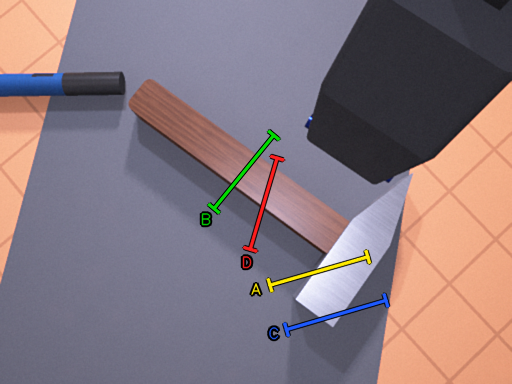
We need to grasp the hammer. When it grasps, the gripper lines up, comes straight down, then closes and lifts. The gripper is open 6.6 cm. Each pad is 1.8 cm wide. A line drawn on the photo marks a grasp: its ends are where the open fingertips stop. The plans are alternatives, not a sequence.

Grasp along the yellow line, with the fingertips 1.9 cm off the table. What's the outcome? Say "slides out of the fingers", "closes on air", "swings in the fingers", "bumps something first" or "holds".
bumps something first

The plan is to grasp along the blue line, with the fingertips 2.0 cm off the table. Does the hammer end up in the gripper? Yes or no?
No

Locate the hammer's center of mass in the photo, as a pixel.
(339, 246)
